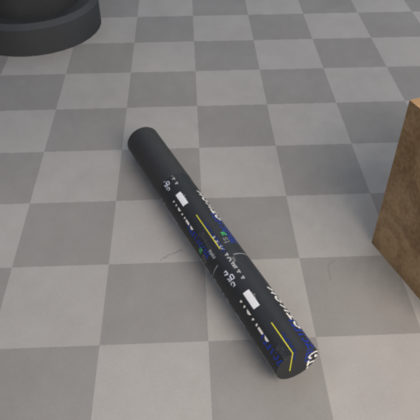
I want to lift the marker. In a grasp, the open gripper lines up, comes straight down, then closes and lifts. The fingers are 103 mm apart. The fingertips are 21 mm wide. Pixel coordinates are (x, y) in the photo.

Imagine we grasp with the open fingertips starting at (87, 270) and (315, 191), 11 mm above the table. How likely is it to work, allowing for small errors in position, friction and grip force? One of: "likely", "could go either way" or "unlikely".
could go either way
